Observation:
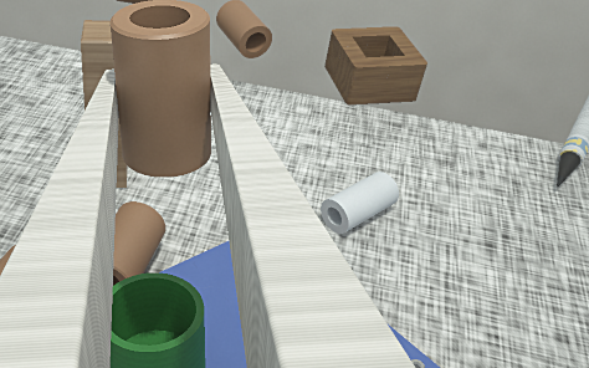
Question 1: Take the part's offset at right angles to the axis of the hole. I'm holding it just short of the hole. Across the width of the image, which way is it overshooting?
To the right.

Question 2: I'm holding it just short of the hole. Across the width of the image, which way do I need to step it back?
To the left.

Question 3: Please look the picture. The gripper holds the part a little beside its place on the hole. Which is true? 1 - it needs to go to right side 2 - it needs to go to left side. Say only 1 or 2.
2

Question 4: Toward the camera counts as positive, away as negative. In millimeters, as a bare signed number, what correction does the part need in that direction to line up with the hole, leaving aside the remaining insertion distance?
6.3

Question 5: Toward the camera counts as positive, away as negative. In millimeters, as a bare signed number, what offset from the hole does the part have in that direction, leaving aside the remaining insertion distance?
-6.3
